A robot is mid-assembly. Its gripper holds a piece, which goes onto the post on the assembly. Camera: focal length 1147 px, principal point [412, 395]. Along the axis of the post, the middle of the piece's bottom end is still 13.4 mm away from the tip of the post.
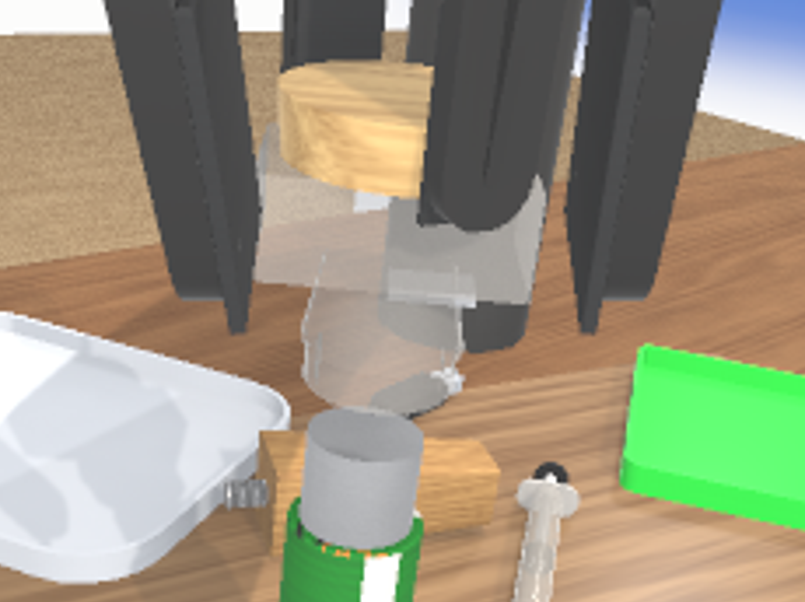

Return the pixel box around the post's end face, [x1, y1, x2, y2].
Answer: [307, 406, 424, 462]
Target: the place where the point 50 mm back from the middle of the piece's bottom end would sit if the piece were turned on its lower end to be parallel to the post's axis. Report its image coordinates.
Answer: [408, 130]
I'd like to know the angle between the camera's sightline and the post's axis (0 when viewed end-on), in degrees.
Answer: 62 degrees
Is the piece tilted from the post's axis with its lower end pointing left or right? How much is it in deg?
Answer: right, 1 degree
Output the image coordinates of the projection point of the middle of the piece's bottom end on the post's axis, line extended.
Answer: [373, 374]
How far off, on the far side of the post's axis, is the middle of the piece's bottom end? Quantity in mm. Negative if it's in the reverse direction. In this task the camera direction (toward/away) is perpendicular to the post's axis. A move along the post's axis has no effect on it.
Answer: -1.8
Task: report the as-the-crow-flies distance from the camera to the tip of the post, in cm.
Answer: 23.7 cm
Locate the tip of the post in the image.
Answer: [366, 433]
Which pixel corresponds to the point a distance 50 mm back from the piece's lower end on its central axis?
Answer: [402, 133]
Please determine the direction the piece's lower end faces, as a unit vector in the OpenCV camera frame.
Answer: [-0.10, 0.88, 0.47]
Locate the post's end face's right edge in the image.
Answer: [424, 440]
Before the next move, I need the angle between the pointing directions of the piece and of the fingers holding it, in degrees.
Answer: 0 degrees
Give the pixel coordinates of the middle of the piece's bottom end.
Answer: [378, 378]
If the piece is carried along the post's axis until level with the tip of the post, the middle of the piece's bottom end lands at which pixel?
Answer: [370, 437]
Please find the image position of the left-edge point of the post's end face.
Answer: [307, 426]
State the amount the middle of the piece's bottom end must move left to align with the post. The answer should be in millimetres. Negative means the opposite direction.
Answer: 1.1
